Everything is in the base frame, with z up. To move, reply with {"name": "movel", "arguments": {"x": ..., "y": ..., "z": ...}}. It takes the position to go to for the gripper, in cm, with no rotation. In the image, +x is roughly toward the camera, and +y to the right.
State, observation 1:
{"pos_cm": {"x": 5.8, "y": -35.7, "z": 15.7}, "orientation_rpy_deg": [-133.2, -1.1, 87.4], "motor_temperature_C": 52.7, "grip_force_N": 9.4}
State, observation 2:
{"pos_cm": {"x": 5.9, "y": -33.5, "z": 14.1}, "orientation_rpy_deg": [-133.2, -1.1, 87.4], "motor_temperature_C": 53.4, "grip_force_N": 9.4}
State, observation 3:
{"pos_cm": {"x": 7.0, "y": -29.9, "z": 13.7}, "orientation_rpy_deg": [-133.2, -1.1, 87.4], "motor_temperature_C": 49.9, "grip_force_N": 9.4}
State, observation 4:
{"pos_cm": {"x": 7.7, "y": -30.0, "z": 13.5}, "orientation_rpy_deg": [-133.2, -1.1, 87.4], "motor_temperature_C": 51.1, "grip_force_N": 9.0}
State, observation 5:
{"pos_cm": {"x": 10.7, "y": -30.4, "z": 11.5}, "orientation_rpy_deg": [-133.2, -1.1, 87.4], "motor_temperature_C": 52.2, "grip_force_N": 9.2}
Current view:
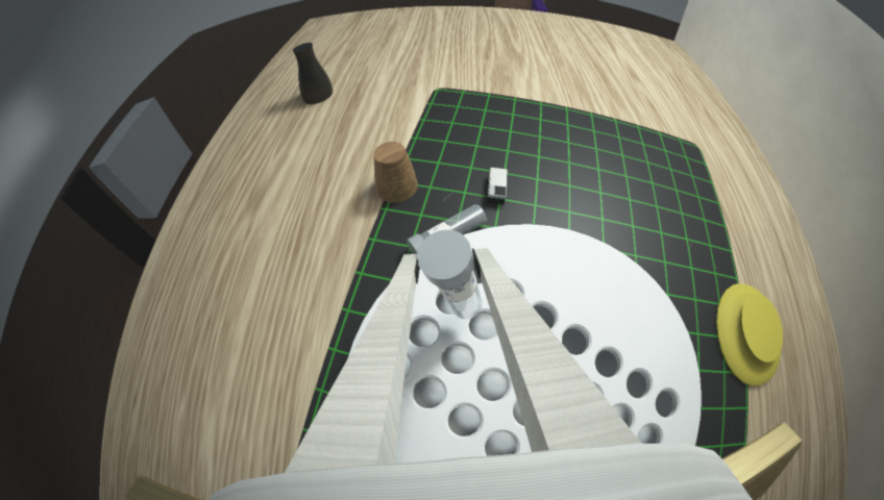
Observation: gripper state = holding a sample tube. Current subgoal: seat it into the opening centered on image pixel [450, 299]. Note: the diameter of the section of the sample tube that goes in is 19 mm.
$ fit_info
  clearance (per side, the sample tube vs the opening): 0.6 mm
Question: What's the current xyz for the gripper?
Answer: {"x": 10.7, "y": -30.4, "z": 11.5}
